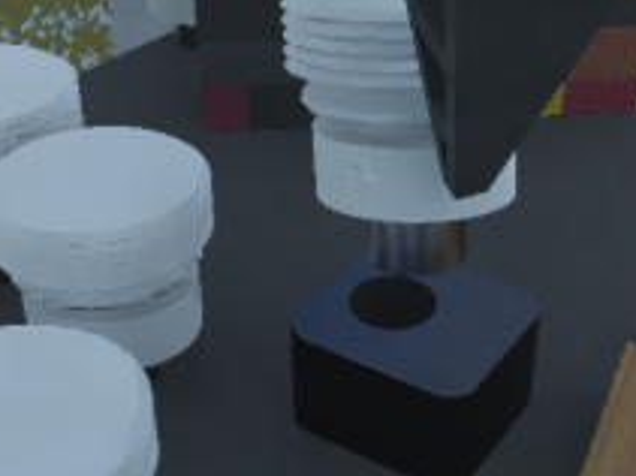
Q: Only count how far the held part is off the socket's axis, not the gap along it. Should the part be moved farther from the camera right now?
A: Yes

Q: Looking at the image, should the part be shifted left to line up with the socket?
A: Yes

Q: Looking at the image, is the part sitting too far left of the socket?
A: No

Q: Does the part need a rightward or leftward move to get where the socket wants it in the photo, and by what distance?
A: Leftward, 4.4 mm

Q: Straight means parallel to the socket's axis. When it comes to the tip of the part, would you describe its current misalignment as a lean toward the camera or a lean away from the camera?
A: Toward

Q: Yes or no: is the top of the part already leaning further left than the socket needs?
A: yes

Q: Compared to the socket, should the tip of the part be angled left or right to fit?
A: Left.
